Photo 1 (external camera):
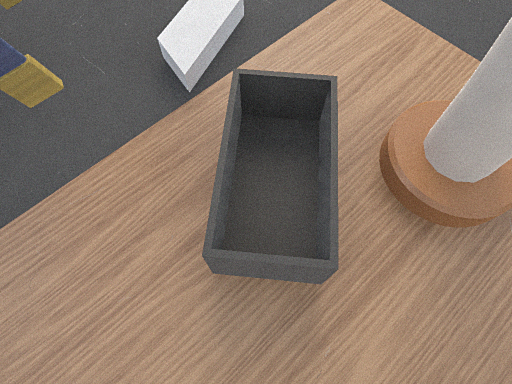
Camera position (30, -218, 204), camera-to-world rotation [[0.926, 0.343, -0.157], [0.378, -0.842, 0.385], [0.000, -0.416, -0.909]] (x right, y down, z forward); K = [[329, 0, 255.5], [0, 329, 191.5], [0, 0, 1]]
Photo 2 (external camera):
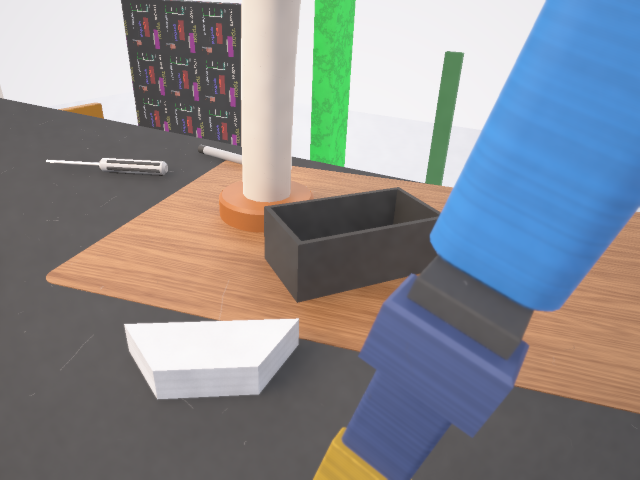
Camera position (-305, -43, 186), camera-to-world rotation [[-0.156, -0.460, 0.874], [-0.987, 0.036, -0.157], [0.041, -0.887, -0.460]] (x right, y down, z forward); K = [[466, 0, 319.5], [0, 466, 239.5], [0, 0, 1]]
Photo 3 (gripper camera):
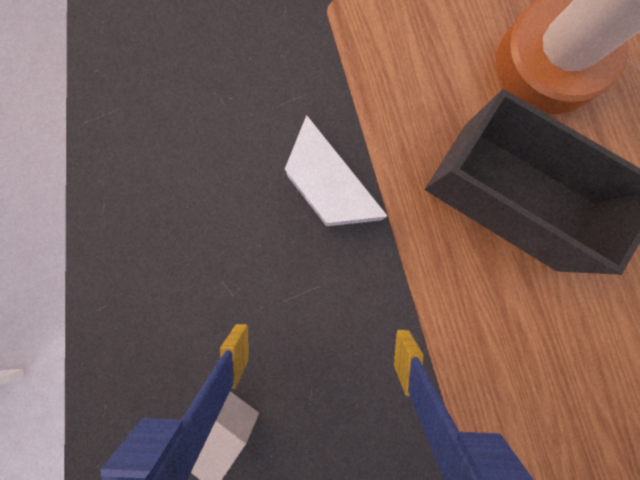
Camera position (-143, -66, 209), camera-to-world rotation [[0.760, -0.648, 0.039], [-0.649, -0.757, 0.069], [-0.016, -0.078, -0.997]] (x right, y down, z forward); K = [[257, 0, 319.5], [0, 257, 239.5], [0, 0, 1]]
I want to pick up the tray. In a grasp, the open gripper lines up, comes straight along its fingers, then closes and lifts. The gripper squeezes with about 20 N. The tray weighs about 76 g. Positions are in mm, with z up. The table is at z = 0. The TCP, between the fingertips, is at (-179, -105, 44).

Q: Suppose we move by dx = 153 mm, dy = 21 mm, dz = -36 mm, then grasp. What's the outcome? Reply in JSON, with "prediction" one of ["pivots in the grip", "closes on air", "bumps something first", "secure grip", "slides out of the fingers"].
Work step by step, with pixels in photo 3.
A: Open fingertips: (394, 179) and (510, 182)
Their height above the table: 8 mm
Way in: clear.
The fingers overlap it by 41 mm from their tips.
Width at the pads: 29 mm
Once gripped, the pads press on it about 20° from head-on.
Weight: about 76 g
Center of mass: (526, 190)
The pads can hold that.
Answer: {"prediction": "secure grip"}
